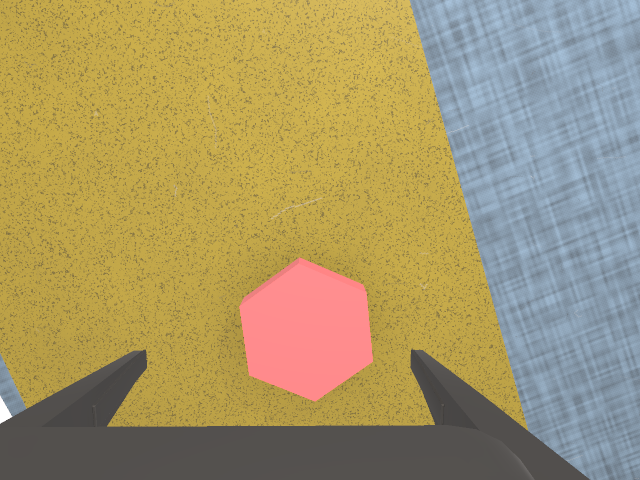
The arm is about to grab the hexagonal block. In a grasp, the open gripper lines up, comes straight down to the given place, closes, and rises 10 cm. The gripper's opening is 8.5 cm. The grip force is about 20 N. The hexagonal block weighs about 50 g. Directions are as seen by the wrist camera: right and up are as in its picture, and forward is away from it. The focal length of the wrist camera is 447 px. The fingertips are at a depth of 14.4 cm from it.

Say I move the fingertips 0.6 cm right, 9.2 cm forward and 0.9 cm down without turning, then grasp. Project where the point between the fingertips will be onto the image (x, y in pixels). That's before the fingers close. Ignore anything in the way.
[307, 328]

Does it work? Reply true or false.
true
